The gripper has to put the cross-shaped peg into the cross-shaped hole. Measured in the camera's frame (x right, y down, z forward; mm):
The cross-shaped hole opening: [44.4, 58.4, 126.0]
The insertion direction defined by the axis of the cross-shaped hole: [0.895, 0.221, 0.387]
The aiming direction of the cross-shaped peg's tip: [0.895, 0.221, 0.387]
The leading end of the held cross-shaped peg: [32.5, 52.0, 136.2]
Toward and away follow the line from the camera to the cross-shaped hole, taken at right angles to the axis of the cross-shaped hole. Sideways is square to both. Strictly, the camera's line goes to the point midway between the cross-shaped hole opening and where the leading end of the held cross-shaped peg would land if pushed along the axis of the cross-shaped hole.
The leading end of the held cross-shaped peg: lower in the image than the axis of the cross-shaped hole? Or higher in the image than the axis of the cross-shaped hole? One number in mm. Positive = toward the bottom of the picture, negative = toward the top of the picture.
-9

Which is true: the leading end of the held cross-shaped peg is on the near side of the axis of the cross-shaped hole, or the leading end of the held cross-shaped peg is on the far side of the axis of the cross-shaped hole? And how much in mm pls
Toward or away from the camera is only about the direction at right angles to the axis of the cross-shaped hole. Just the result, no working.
far side, 12 mm

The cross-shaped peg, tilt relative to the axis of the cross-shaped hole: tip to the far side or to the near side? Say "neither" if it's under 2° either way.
neither
